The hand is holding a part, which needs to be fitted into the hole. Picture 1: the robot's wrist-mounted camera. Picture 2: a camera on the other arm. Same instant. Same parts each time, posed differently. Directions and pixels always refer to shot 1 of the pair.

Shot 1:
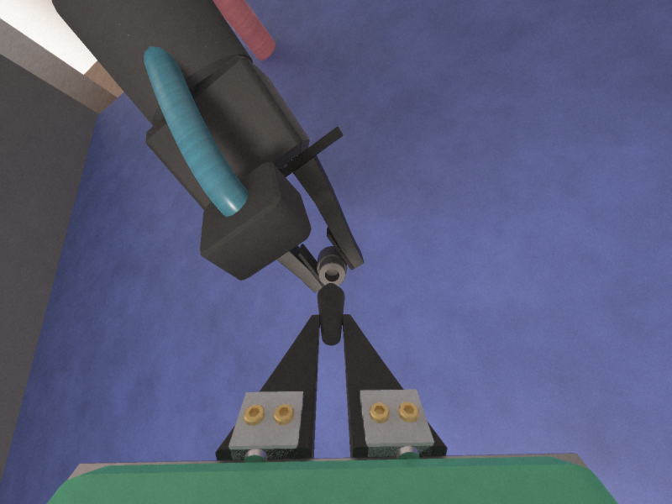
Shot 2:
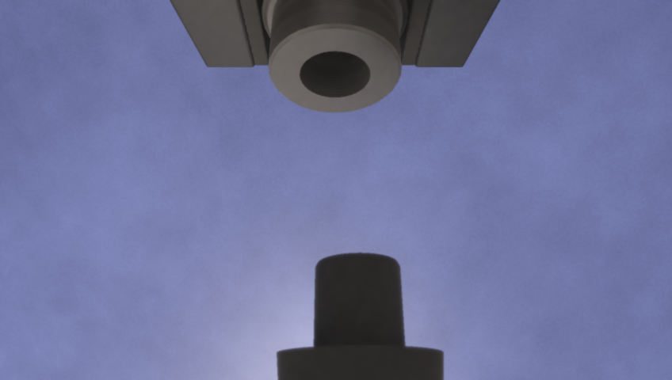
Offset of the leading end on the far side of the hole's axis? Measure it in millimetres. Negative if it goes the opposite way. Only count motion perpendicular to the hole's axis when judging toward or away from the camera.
-5

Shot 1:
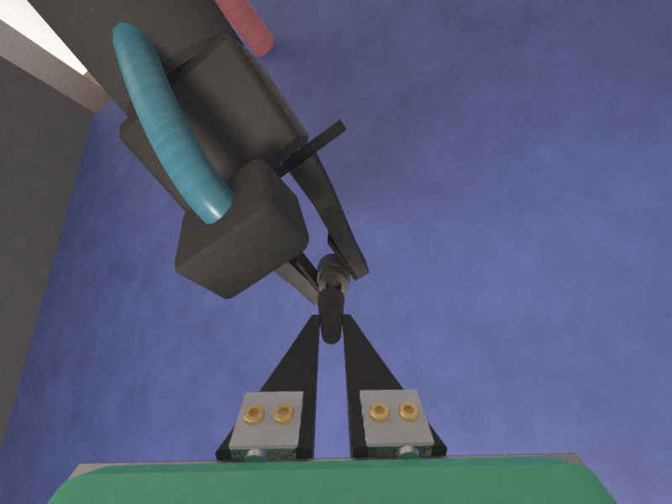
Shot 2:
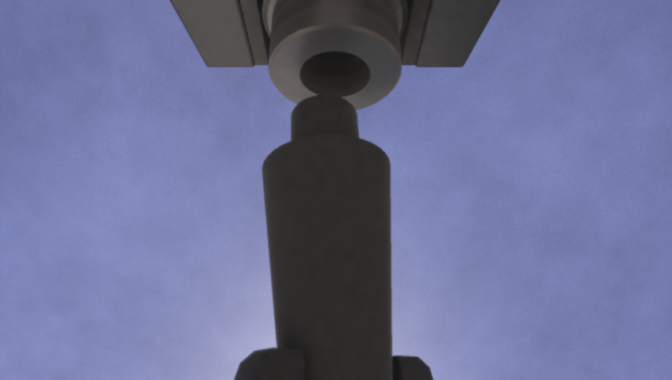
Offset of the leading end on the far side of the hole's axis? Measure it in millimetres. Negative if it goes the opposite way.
0
